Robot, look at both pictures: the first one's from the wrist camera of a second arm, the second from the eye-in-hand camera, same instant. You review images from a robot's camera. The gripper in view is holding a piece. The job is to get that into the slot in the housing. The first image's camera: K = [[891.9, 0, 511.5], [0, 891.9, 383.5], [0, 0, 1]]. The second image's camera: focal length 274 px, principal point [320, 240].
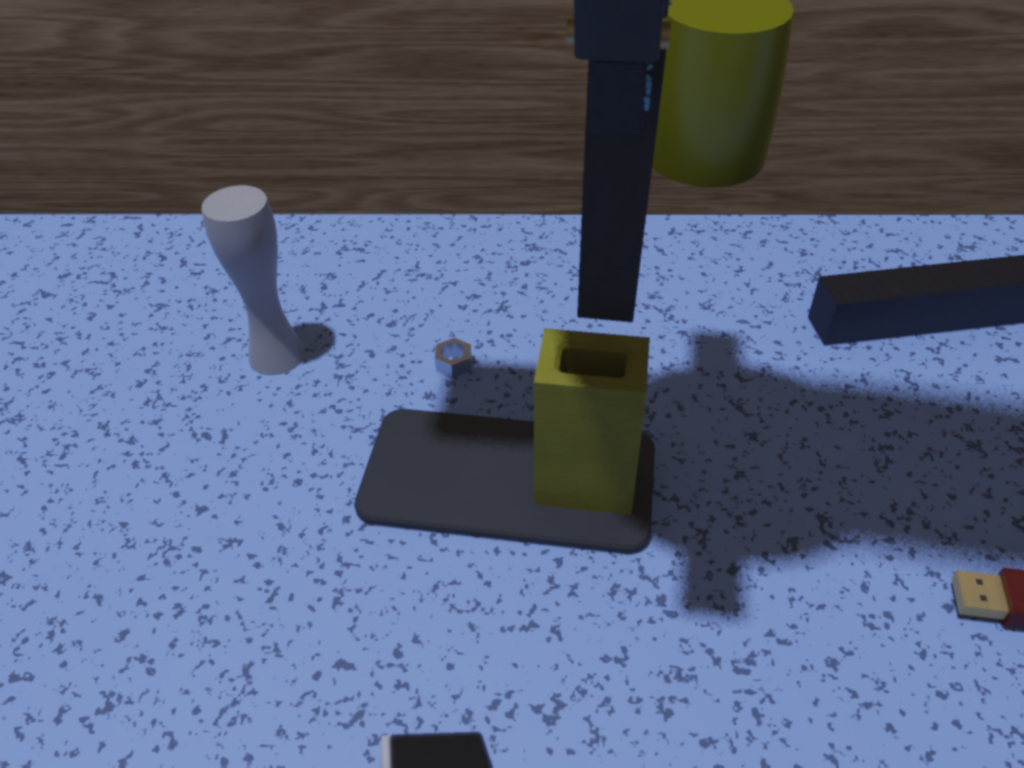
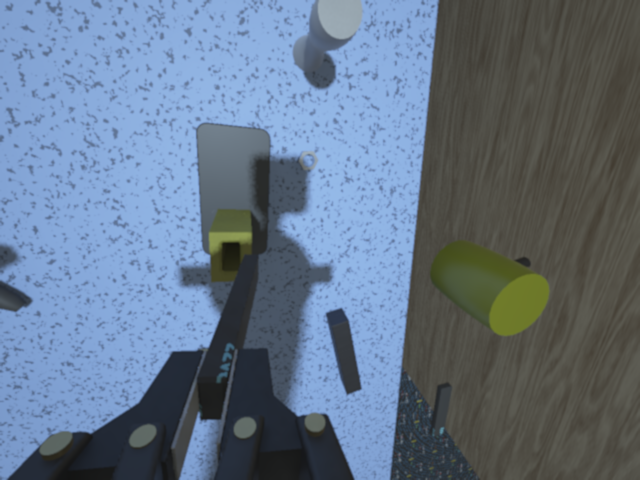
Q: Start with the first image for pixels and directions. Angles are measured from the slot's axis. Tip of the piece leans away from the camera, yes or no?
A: Yes

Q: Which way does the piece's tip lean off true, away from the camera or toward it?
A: Away

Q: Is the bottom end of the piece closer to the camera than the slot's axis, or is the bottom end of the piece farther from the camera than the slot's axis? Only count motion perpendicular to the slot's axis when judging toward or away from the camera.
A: farther

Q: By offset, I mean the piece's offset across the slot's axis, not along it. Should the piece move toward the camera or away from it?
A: toward
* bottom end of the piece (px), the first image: [605, 312]
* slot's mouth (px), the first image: [593, 359]
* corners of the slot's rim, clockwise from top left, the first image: [562, 343], [627, 349], [625, 375], [558, 369]
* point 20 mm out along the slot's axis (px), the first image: [596, 303]
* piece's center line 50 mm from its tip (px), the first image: [617, 170]
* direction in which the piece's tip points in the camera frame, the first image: [0.03, 0.60, 0.80]
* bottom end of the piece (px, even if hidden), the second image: [251, 266]
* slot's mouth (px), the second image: [231, 257]
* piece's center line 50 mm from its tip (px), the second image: [234, 323]
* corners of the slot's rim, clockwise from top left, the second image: [220, 242], [240, 242], [240, 272], [221, 272]
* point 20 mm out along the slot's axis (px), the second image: [229, 273]
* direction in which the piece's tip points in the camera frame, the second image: [-0.10, -0.35, 0.93]
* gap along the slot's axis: 7.9 mm
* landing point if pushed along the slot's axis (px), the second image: [251, 260]
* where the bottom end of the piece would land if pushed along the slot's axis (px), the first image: [604, 333]

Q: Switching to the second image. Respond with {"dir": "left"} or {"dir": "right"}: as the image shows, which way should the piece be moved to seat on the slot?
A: {"dir": "left"}

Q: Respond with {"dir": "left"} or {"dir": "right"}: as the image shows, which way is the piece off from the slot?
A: {"dir": "right"}

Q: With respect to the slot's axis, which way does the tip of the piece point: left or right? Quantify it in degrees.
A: right, 8°
